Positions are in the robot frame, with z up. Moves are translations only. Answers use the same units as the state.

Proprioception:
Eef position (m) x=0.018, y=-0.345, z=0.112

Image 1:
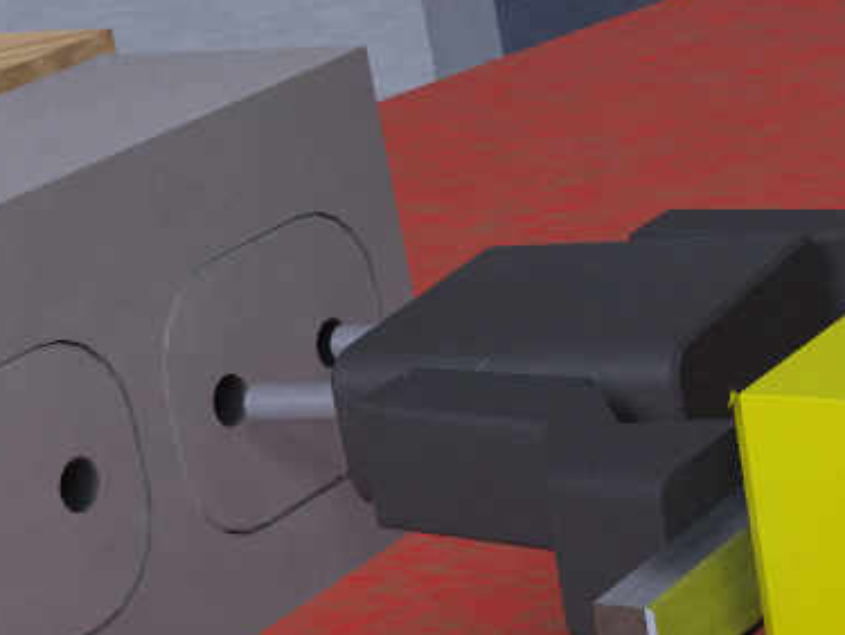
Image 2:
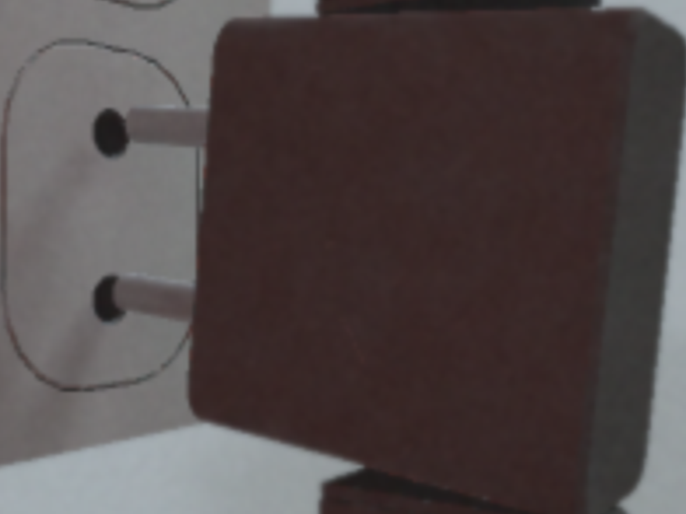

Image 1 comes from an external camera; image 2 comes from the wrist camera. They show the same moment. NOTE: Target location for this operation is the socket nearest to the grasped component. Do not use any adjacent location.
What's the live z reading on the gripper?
0.112
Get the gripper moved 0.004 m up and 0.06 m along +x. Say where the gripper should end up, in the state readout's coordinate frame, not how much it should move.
x=0.078, y=-0.345, z=0.116
